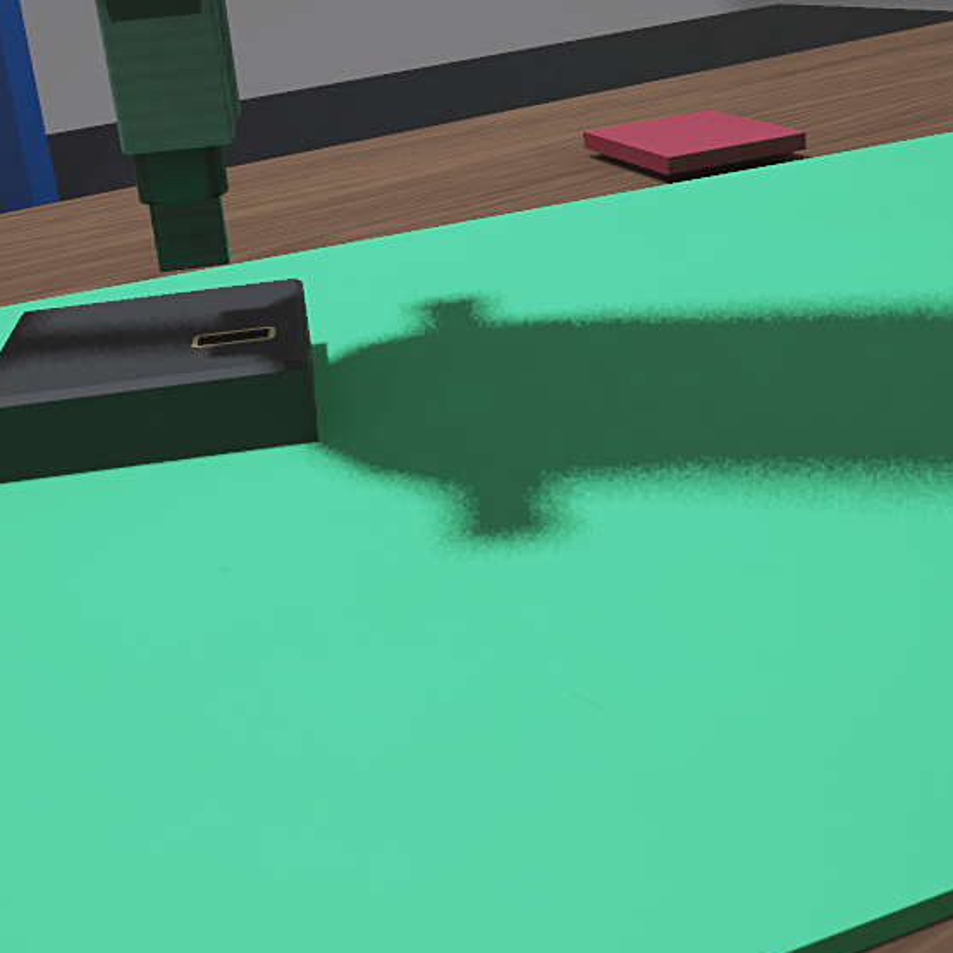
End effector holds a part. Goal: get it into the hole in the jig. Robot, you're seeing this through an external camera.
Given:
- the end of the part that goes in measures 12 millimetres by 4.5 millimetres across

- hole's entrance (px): (233,337)
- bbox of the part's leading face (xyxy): [159, 258, 231, 272]
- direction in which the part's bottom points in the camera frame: [0.10, 0.95, 0.30]
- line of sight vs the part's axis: 78°
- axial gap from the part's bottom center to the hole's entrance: 13.1 mm
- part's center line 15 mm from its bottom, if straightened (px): (182,181)
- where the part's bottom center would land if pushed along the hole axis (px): (207,336)
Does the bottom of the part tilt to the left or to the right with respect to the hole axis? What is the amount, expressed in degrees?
0°
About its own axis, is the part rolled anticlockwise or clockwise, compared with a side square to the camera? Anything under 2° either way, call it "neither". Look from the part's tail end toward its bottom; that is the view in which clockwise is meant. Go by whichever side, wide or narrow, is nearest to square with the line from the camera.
clockwise
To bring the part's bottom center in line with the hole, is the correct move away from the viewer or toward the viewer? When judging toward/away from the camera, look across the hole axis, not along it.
toward
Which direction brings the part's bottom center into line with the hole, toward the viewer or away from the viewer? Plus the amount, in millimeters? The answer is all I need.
toward, 2.6 mm
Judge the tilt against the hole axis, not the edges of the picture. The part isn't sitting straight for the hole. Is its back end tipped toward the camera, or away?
Away
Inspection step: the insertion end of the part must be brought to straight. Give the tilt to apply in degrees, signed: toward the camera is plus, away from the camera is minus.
-3°
